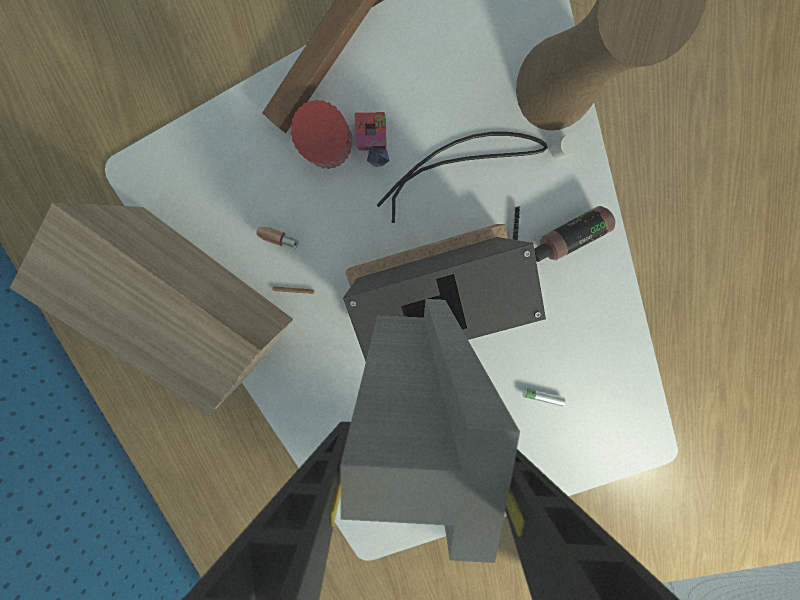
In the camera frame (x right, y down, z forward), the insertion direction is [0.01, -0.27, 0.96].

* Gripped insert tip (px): (409, 329)
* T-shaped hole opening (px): (432, 309)
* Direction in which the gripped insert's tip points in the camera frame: [0.02, -0.27, 0.96]
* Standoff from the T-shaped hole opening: 27.7 mm
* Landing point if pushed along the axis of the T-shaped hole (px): (407, 315)
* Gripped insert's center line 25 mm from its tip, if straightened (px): (411, 346)

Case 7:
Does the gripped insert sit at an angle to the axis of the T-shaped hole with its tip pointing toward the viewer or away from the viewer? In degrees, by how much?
0 degrees

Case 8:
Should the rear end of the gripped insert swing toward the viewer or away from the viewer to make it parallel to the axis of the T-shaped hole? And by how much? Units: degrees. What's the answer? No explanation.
0 degrees

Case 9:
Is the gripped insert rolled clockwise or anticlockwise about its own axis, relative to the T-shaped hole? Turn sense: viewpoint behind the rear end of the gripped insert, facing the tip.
Clockwise

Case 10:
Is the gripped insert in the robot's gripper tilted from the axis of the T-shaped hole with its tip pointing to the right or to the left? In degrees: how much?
0 degrees
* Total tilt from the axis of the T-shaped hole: 0 degrees
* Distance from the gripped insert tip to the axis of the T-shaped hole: 17.1 mm
